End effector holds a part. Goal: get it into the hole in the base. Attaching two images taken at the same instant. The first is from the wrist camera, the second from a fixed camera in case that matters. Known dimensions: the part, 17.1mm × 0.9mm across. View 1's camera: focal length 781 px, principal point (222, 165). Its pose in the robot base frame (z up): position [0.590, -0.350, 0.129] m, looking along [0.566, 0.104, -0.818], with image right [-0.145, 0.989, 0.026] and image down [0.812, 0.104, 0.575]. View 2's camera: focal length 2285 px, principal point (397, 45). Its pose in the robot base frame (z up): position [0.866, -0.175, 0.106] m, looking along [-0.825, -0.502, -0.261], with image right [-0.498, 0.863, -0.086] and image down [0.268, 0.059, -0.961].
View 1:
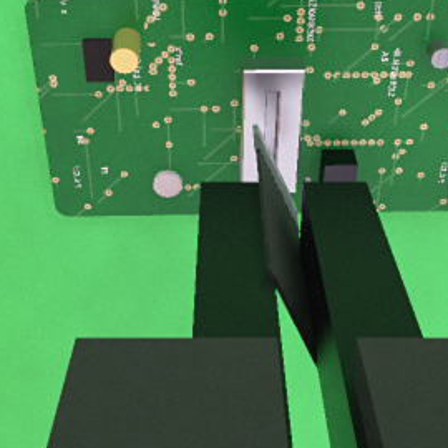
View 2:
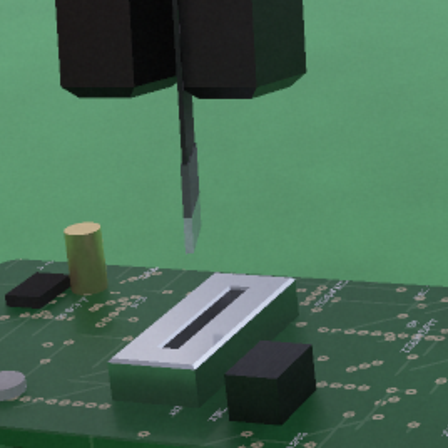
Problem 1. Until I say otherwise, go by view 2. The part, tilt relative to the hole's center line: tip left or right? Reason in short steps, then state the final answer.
Tip at (193, 239)
10 mm back along its center line: (188, 153)
If it were straight, that would be at (184, 157)
The difference has a component of 4.9 px right
At about 8.74 px/mm, that's 4.9 / 8.74 = 0.6 mm
Its rear end leans asin(0.6 / 10) = 3° that way, so its tip points left
=> Left
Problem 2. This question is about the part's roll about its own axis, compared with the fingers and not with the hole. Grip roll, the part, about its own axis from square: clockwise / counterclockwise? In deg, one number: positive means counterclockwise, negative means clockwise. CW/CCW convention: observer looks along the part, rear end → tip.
24
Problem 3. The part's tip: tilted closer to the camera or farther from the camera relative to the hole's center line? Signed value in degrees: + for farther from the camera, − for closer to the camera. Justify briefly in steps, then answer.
If it were straight, the part would be seen about 71° from end-on
It's seen about 79° from end-on
Its rear end leans 79 - 71 = 8° farther from the camera, so its tip points closer to the camera
=> -8
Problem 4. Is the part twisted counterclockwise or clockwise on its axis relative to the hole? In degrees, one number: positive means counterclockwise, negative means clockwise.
24
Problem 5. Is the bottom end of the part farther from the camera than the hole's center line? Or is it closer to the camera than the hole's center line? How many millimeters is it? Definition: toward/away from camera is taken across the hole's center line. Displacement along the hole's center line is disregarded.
Farther, 0.1 mm
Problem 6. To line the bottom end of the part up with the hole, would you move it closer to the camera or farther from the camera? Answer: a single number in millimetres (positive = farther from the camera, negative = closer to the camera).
-0.1
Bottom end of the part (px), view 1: (274, 165)
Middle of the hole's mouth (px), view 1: (271, 136)
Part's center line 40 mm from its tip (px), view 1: (292, 300)
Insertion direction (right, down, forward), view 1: [-0.03, -0.57, 0.82]
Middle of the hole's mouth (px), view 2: (204, 316)
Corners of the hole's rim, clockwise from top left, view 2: (159, 346), (230, 286), (246, 287), (176, 347)
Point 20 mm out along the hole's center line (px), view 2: (185, 153)
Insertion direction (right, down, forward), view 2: [0.09, 0.96, 0.26]
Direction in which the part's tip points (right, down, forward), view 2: [0.05, 0.99, 0.10]
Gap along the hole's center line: 9.5 mm
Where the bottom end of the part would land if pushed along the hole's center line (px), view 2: (202, 316)
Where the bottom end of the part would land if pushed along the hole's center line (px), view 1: (270, 136)
